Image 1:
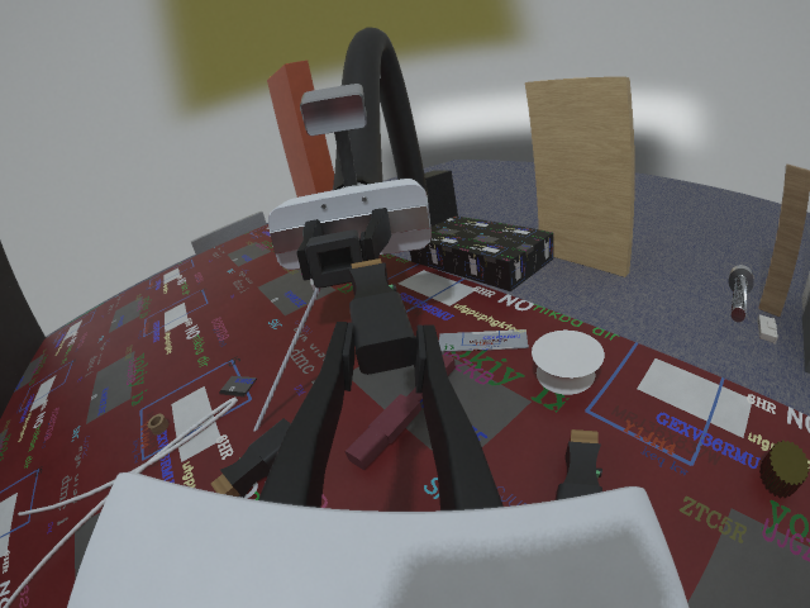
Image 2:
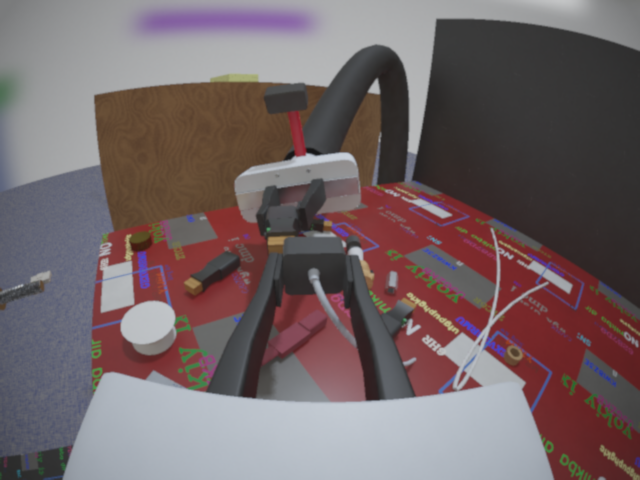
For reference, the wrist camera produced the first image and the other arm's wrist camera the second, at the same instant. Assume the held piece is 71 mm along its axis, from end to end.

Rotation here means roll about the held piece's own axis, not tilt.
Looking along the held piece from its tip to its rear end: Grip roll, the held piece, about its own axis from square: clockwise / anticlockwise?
clockwise
